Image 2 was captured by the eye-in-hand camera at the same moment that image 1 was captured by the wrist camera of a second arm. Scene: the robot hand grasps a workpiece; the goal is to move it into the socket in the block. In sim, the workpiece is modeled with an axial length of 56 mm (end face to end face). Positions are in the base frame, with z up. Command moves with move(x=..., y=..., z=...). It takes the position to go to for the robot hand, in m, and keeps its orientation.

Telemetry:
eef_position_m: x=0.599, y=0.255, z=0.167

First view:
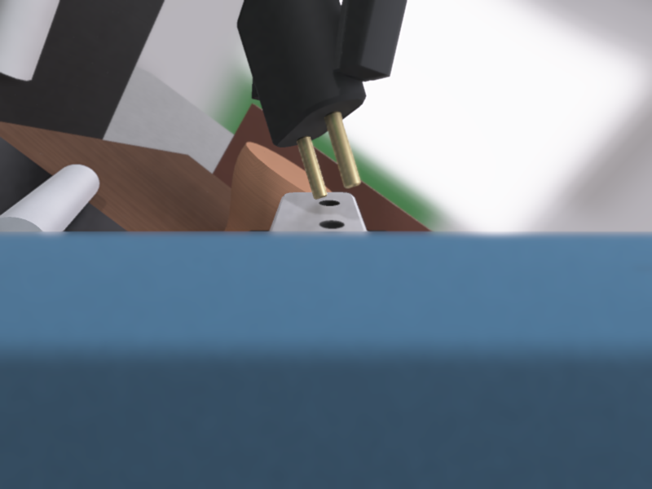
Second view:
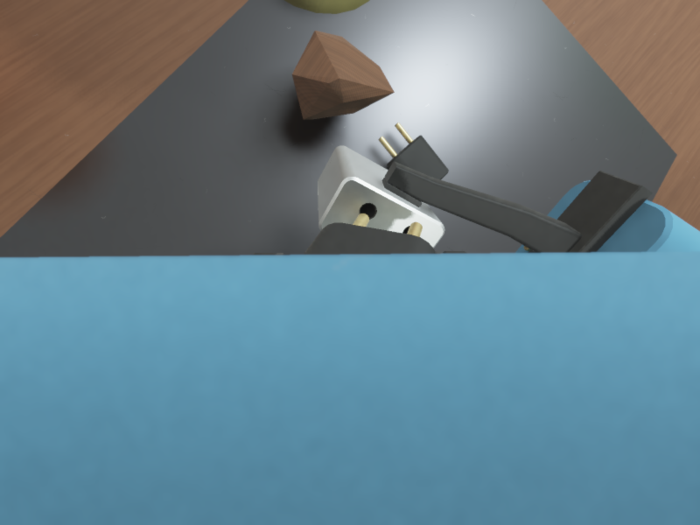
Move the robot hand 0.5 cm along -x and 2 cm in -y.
move(x=0.594, y=0.235, z=0.167)
